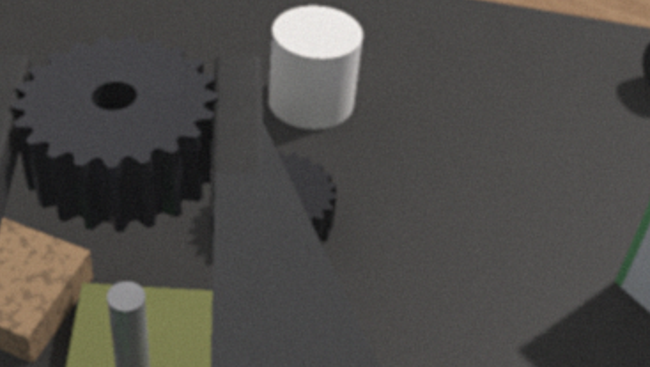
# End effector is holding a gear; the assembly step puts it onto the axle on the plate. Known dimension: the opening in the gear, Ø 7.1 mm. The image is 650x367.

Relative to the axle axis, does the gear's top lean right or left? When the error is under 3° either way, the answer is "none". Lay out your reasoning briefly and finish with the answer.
Bottom at (121,159)
10 mm back along its center line: (116,112)
If it were straight, that would be at (117,112)
The difference has a component of 1.8 px left
At about 6.44 px/mm, that's 1.8 / 6.44 = 0.3 mm
Its top leans asin(0.3 / 10) = 2° that way, so its bottom points right
=> none
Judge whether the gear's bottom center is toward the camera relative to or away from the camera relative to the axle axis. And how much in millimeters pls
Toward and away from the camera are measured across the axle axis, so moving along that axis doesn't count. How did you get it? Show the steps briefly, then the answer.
Bottom at (121,159), axle at (126,296)
Gap along the axis ≈ 26.0 mm
Pushed straight on, it lands at (129,264)
Its miss has a component of 31.3 px away from the camera
Scale that way ≈ 4.28 px/mm
Offset = 31.3 / 4.28 = 7.3 mm
=> Away, 7.3 mm
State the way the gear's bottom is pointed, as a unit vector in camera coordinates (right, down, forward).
[0.00, 0.83, 0.56]
